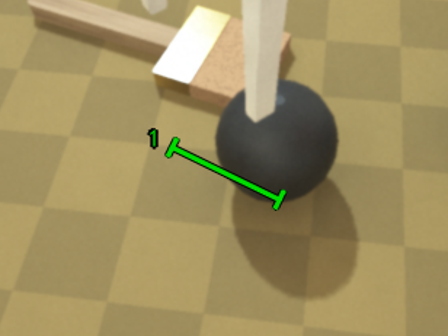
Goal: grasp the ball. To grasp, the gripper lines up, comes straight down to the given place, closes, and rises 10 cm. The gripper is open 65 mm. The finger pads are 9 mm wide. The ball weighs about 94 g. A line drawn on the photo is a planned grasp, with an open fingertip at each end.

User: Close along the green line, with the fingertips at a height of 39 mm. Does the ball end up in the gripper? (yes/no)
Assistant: no
